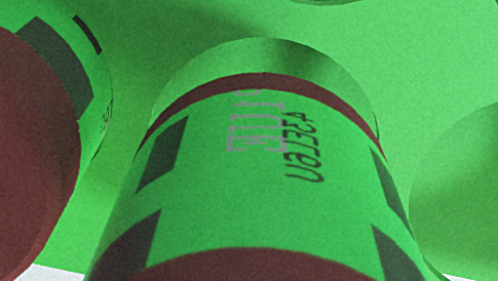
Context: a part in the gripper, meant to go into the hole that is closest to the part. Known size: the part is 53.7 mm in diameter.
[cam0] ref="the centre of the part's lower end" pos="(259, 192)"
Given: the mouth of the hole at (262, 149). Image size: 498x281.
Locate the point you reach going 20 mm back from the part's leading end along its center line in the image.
(258, 241)
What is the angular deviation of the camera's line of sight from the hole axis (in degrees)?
22.8°
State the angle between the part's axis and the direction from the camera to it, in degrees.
25.7°
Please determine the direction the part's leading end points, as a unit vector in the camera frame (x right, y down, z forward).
[0.04, -0.24, 0.97]
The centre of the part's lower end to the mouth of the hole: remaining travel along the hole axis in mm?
22.9 mm
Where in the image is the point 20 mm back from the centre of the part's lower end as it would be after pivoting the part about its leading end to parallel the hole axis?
(259, 241)
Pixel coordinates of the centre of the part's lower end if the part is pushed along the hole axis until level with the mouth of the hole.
(260, 149)
